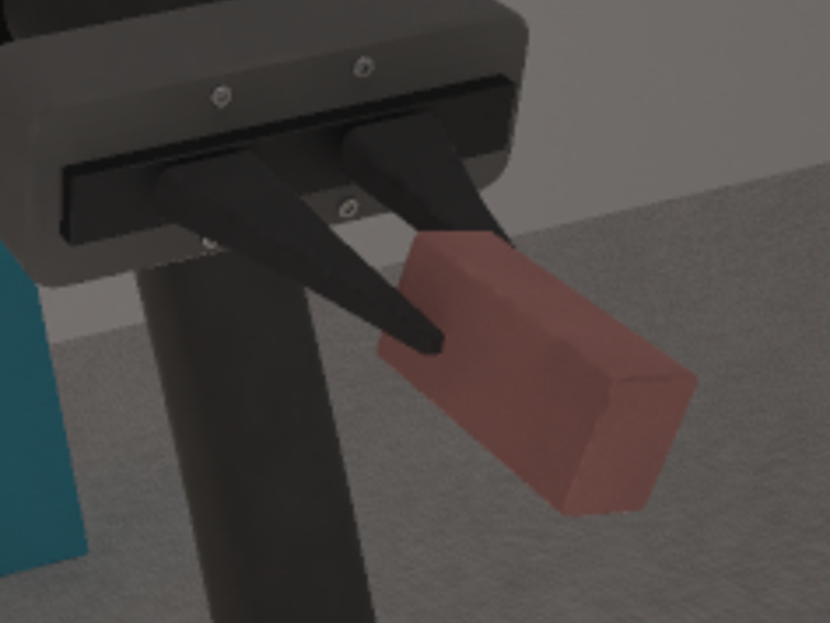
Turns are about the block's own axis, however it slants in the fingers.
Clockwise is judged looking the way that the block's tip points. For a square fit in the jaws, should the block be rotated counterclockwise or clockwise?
clockwise

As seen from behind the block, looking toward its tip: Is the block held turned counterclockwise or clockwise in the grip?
counterclockwise

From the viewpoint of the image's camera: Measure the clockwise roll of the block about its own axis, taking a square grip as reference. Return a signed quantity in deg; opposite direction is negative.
14.1

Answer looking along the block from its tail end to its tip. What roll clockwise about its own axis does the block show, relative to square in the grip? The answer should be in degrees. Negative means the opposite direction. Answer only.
-14.1
